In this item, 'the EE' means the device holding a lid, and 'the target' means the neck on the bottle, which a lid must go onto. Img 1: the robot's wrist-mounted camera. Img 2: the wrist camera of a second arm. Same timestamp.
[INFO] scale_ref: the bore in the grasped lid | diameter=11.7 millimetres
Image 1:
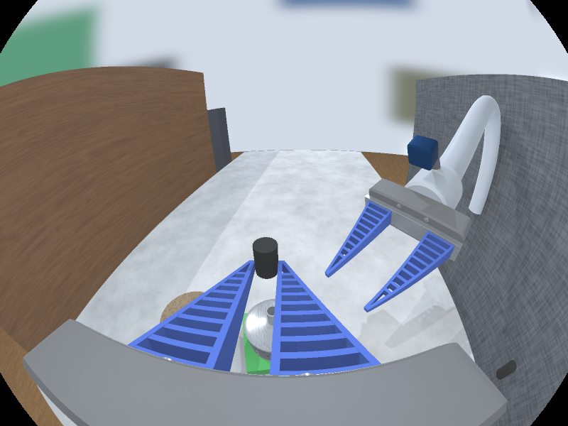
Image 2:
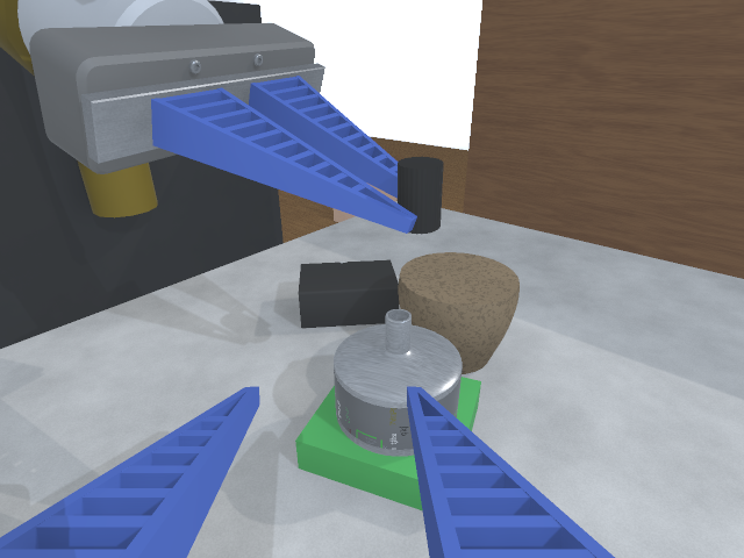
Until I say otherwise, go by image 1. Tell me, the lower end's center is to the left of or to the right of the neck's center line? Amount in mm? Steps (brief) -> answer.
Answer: Lower end at (267, 270), neck at (272, 310)
Gap along the axis ≈ 42.0 mm
Pushed straight on, it lands at (272, 303)
Its miss has a component of 1.4 px right
Scale that way ≈ 1.2 px/mm
Offset = 1.4 / 1.2 = 1.2 mm
Answer: 1.2 mm right
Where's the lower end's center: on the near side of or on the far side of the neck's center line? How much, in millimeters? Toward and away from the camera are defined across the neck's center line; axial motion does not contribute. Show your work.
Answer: Image 1: lower end at (267, 270), neck at (272, 310)
Image 2: lower end at (418, 225), neck at (398, 315)
Let g be the gap along the axis, d the offset away from image 1's camera, and s the offset to the right in image 1
s ≈ 1.1 mm
In image 1 it looks 28.7 mm out along the axis: 0.54 g + 0.84 d - 0.01 s = 28.7
In image 2 it looks 34.2 mm out along the axis: 0.85 g - 0.15 d - 0.5 s = 34.2
Solving: g = 42.1 mm, d = 7.1 mm
Answer: 7.1 mm to the far side
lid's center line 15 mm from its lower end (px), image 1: (265, 255)
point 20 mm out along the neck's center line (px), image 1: (270, 297)
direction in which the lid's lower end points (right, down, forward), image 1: [0.00, 0.86, 0.51]
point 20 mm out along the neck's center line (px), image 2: (399, 273)
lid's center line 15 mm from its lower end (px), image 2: (419, 186)
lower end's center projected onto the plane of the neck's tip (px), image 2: (414, 319)
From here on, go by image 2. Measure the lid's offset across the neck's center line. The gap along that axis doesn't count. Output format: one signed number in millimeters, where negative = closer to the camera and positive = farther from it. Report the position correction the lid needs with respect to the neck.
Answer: 3.1
